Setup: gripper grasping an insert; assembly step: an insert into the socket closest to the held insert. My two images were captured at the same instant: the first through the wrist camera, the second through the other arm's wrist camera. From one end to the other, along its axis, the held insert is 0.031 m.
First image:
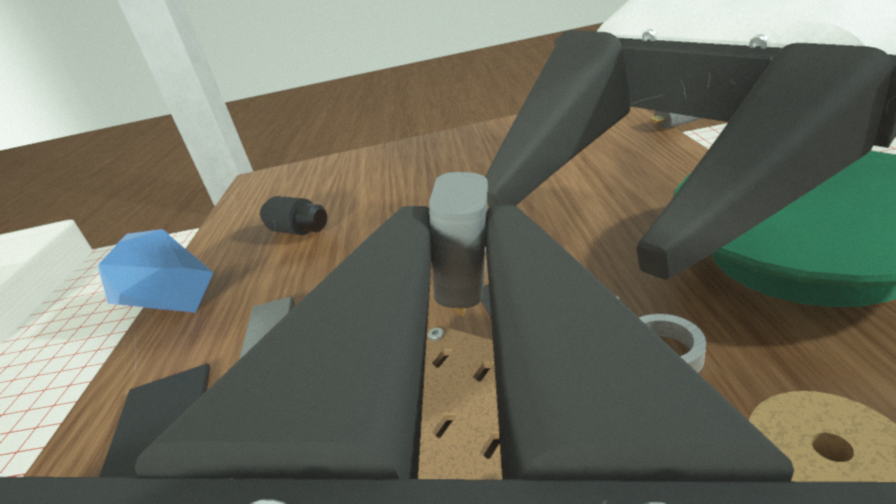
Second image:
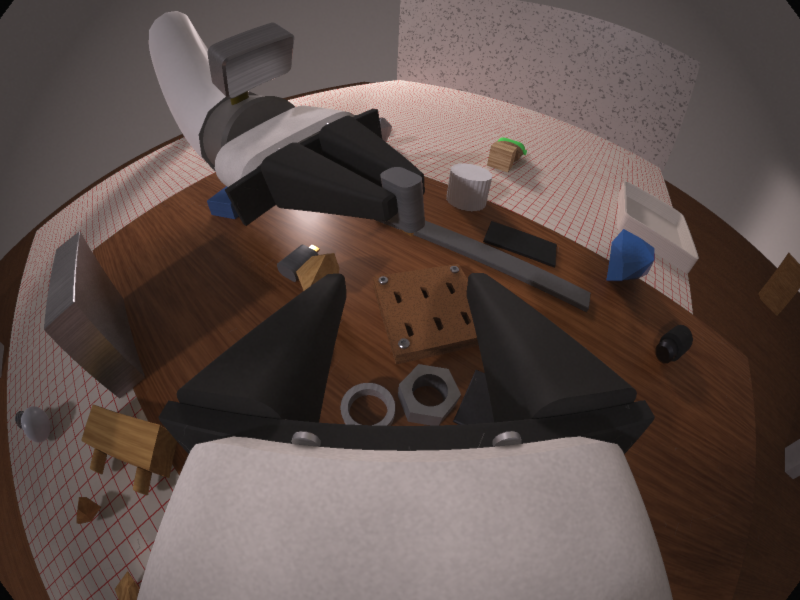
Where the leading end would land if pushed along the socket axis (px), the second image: (402,299)
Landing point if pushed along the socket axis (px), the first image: (489,435)
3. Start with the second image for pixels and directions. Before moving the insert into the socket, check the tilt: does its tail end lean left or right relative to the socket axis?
Left
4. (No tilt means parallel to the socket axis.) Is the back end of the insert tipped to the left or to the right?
left
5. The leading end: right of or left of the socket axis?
Right
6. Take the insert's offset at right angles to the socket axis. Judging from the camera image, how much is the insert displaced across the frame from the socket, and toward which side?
2.6 mm toward the right
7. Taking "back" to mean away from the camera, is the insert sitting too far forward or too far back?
too far forward
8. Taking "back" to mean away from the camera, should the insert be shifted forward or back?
back
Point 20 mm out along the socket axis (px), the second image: (399,272)
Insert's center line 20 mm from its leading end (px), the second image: (403,197)
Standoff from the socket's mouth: 48.3 mm
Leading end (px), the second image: (407,231)
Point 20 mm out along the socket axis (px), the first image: (480,395)
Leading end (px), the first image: (460,304)
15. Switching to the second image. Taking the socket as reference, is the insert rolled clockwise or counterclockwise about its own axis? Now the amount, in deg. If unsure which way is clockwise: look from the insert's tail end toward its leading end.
26° counterclockwise
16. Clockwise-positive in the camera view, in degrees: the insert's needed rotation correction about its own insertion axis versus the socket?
26°
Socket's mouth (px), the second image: (398,296)
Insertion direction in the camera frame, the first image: [0.19, 0.84, 0.51]
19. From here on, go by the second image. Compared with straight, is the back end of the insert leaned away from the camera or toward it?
Toward the camera
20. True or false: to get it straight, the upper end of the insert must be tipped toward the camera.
False
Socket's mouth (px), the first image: (491,443)
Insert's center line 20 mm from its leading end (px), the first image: (459,235)
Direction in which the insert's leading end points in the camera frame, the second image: [0.11, 0.59, 0.80]
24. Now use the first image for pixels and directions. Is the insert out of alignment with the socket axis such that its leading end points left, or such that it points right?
Left
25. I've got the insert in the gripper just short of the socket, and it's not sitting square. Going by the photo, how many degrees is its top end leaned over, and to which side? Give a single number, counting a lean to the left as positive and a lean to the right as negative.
-9°
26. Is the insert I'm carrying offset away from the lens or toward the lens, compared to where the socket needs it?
It's offset away from the lens.
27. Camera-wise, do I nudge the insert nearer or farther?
nearer
